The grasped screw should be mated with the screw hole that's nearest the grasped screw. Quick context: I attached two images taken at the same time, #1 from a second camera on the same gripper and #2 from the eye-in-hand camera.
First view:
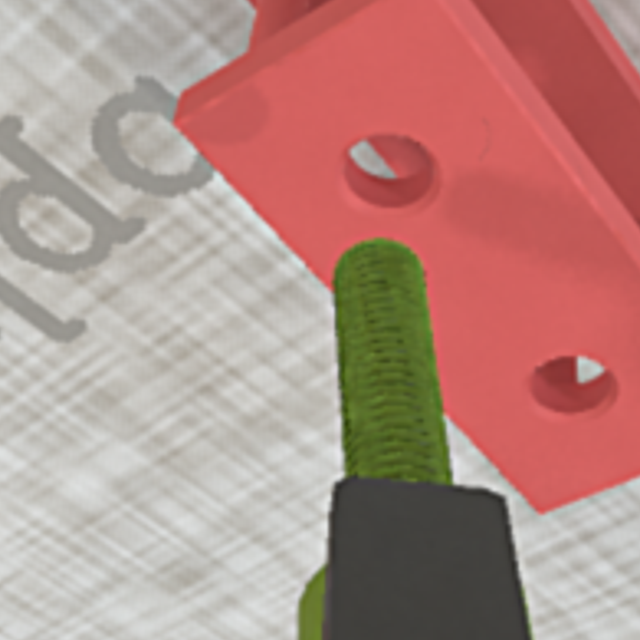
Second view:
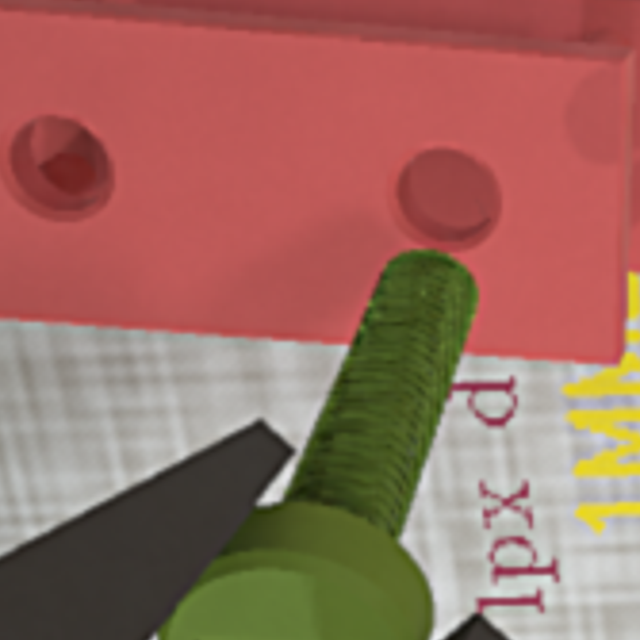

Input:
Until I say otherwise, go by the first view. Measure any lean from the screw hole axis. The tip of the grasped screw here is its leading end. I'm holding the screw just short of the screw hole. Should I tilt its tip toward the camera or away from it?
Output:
Toward the camera.

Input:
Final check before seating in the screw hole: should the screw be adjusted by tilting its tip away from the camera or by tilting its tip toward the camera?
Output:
It should be adjusted by tilting its tip 8° toward the camera.

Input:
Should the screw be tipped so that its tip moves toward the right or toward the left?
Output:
Its tip should move toward the right.

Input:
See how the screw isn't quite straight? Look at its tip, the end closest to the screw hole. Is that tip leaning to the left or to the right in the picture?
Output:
Left

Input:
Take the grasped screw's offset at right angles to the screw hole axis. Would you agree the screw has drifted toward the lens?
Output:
Yes

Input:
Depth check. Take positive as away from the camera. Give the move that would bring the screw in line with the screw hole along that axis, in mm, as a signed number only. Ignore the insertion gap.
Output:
+4

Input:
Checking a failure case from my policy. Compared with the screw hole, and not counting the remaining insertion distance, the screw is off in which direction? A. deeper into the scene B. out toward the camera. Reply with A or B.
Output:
B
